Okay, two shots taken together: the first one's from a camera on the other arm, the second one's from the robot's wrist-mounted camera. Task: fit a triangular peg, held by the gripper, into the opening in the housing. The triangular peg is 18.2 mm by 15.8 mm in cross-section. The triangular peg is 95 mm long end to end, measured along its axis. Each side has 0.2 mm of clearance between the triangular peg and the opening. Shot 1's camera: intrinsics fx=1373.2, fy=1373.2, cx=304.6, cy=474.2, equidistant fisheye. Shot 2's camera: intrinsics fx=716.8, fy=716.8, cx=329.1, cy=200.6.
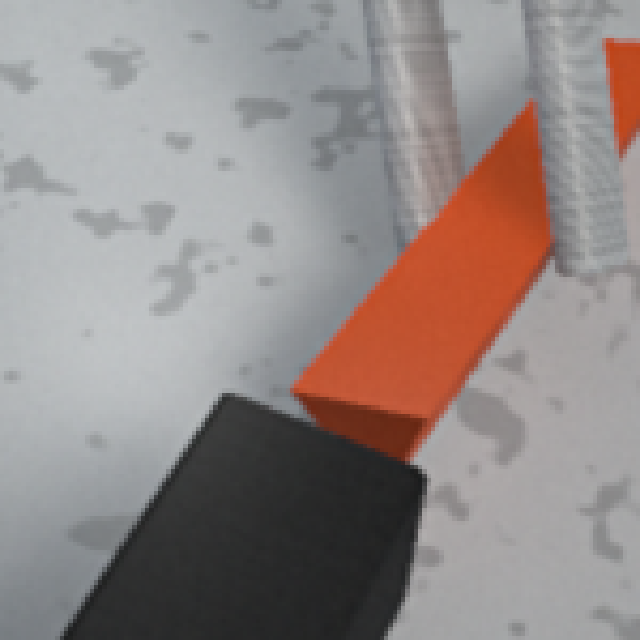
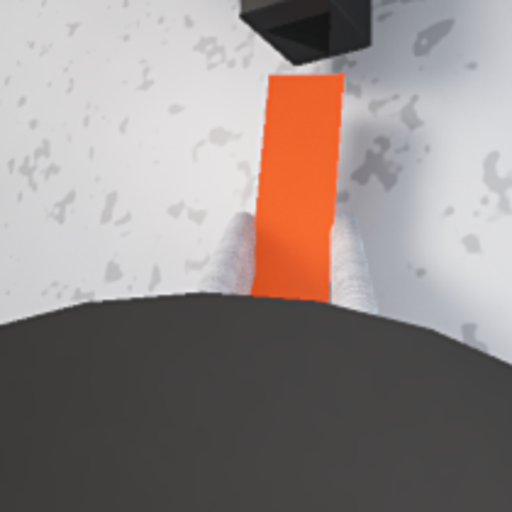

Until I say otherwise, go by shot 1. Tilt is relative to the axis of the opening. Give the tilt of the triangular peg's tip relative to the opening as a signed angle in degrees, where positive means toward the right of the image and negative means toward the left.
-5°
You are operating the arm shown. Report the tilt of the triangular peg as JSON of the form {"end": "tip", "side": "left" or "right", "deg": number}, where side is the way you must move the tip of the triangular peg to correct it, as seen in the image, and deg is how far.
{"end": "tip", "side": "right", "deg": 5}
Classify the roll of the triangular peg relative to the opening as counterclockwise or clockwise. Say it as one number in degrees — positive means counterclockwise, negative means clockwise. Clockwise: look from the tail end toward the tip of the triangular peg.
-18
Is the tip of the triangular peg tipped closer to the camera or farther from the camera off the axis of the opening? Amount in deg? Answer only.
2° closer
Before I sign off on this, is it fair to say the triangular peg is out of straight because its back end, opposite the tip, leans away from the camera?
Yes
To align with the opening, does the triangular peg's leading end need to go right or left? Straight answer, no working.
Left
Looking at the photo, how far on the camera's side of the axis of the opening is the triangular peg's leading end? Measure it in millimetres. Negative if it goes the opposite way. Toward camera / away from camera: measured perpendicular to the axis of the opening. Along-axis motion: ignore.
-2.9
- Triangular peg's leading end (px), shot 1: (365, 438)
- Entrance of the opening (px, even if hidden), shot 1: (318, 501)
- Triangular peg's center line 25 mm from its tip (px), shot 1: (458, 313)
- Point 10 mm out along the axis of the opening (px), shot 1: (356, 436)
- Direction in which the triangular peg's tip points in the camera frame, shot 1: [-0.50, 0.65, -0.57]
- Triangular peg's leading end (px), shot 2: (310, 83)
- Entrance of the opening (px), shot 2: (307, 32)
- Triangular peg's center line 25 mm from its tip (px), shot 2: (302, 182)
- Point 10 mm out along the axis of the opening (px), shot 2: (305, 68)
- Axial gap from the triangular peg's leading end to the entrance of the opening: 12.4 mm
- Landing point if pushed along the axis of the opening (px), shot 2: (312, 39)
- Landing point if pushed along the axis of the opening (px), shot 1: (319, 517)
